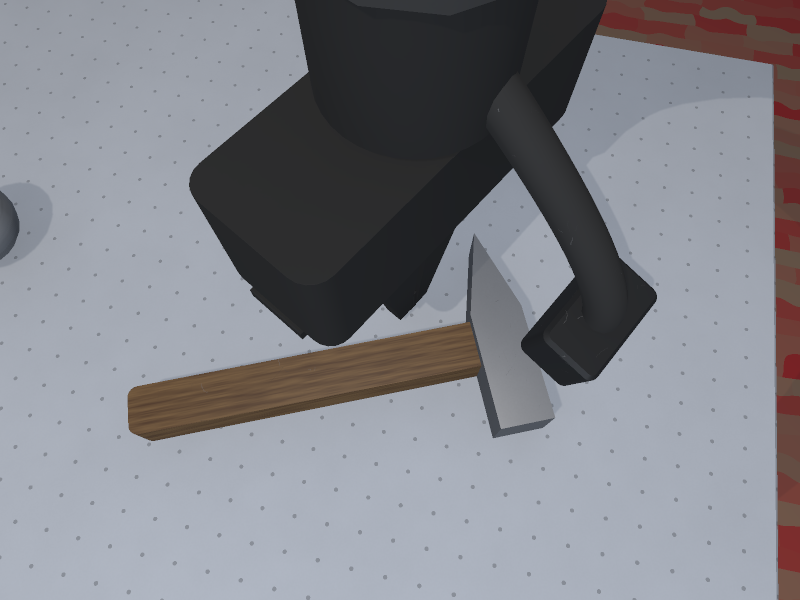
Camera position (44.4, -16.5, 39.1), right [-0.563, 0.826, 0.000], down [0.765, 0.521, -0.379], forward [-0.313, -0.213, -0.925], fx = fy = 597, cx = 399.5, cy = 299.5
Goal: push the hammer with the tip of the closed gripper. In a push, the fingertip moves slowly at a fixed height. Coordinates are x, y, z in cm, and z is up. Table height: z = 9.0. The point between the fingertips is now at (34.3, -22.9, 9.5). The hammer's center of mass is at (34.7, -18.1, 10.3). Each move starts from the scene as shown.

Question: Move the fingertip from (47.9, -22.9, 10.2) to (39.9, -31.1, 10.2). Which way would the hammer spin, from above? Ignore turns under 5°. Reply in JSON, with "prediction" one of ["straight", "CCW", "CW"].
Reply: {"prediction": "CW"}

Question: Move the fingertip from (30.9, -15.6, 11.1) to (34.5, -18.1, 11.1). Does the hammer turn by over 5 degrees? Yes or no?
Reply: No

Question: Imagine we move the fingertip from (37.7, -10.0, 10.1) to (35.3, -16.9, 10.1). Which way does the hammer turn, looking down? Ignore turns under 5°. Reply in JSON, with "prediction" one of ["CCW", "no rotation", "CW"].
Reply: {"prediction": "no rotation"}

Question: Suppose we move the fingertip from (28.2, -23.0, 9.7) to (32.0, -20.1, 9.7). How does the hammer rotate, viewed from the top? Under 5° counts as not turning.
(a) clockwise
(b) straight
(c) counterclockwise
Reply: b
